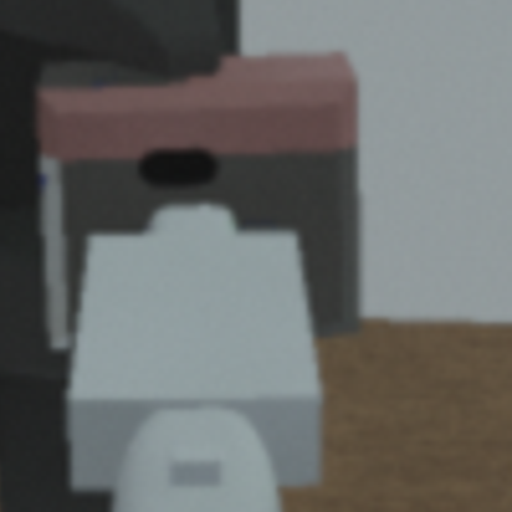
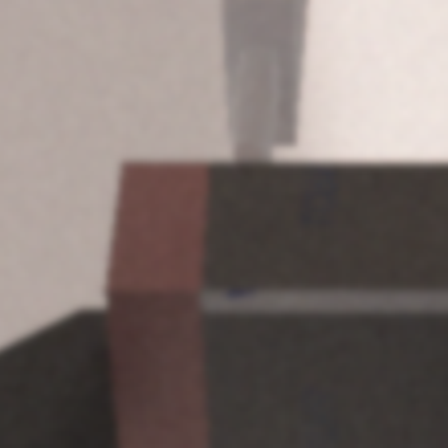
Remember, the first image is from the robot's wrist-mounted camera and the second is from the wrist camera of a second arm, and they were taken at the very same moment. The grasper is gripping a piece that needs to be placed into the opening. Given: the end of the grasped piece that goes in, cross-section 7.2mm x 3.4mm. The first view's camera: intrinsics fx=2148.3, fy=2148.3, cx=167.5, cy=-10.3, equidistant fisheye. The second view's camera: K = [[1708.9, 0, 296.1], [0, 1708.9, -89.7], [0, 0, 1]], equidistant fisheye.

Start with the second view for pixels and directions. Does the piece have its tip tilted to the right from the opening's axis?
No
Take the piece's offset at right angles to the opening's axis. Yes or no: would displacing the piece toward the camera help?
Yes
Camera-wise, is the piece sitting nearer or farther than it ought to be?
farther
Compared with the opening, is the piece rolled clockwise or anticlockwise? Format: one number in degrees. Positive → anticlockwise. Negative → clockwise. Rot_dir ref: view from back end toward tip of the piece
-1
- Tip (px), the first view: [192, 220]
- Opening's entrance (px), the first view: [178, 168]
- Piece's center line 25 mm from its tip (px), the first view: [194, 319]
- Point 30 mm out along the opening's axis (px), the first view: [180, 253]
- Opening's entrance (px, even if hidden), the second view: [230, 276]
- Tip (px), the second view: [248, 167]
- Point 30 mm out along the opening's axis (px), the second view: [240, 59]
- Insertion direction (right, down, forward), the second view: [0.00, 0.50, -0.87]
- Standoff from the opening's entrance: 15.3 mm
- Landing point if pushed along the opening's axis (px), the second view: [244, 287]
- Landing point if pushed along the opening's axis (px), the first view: [190, 179]
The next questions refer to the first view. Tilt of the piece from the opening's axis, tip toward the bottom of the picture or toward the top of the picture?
Up
